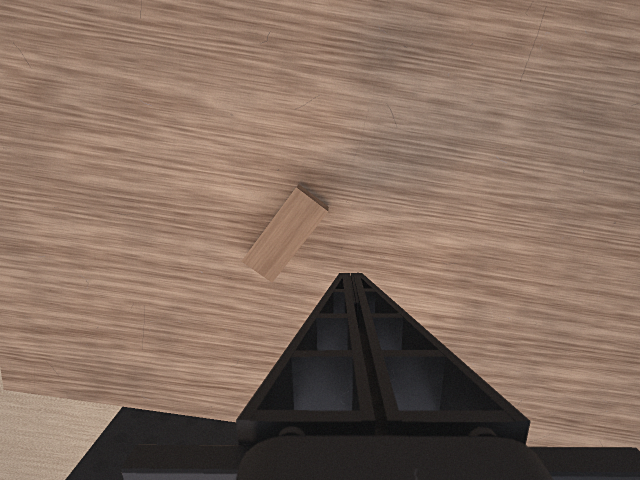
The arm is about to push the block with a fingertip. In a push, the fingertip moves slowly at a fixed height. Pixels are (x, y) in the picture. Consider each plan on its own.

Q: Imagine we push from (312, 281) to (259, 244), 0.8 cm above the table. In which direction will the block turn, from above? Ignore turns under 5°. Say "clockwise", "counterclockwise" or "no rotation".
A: clockwise

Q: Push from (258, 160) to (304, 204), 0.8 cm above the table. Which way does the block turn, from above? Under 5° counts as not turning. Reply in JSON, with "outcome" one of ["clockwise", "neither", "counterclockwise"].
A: {"outcome": "clockwise"}

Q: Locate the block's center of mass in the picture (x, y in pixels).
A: (285, 233)

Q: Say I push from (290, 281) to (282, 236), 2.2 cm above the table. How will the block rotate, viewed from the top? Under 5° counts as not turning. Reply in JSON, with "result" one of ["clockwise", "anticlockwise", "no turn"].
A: {"result": "clockwise"}

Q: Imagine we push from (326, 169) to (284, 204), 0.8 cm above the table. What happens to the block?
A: It slides, and turns counterclockwise by about 20° (seen from above).

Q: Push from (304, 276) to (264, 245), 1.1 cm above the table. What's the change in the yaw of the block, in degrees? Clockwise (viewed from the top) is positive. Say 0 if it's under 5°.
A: 38

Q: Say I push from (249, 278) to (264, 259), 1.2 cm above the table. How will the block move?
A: It slides along with almost no turn.

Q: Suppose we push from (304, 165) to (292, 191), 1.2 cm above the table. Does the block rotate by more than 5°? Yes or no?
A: No

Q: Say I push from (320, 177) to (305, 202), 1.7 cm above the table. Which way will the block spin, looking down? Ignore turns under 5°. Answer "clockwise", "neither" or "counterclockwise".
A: neither

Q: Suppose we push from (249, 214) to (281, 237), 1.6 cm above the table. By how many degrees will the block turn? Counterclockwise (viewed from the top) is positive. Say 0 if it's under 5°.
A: 24

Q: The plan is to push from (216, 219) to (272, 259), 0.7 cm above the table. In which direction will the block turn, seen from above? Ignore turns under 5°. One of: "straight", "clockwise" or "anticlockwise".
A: anticlockwise

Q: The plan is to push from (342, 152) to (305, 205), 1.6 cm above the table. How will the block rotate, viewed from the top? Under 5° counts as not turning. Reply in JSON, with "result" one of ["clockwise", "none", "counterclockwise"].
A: {"result": "none"}

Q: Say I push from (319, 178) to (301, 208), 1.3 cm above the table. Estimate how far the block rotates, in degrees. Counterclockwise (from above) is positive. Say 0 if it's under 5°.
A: 0
